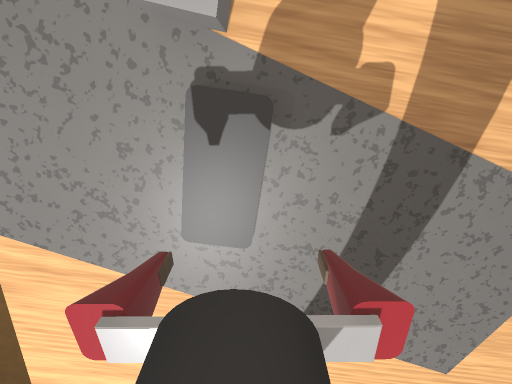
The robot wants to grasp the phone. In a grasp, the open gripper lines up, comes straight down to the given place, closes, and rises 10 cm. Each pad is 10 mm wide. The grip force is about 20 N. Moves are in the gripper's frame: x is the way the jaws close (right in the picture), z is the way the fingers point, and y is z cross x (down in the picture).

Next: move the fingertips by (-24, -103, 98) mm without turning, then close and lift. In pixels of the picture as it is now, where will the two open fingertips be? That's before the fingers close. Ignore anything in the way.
(161, 79) and (272, 77)

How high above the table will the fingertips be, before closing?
7 mm

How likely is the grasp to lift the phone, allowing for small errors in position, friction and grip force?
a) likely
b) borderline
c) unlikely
c
